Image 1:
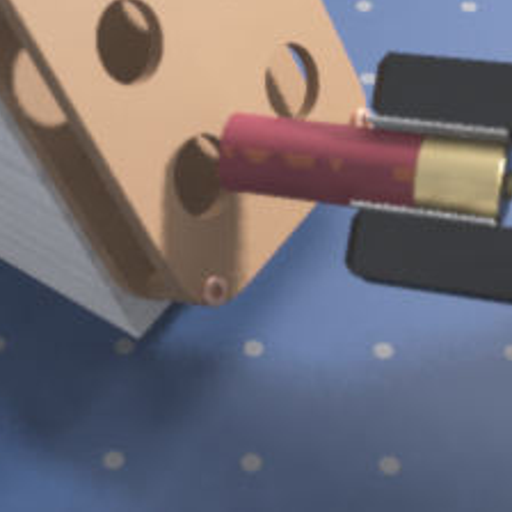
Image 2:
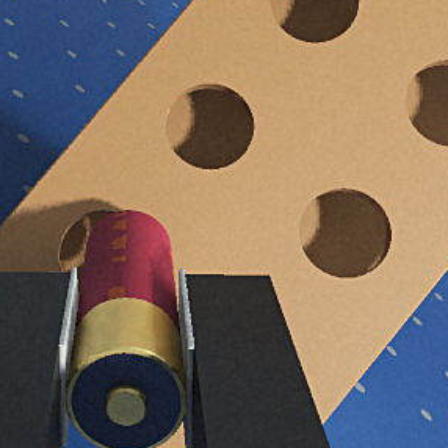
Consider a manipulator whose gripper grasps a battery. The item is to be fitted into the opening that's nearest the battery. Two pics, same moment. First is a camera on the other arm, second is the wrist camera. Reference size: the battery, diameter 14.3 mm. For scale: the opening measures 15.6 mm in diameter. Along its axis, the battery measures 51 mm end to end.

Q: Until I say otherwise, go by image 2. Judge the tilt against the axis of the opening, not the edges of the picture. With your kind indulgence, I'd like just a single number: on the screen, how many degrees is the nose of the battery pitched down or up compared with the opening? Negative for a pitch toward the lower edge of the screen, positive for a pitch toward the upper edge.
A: +26°
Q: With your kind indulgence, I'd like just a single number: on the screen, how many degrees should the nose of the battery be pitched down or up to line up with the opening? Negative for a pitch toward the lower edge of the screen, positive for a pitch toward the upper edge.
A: -26°
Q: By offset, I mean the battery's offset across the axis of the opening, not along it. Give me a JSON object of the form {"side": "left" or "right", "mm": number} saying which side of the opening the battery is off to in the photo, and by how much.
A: {"side": "right", "mm": 4.5}
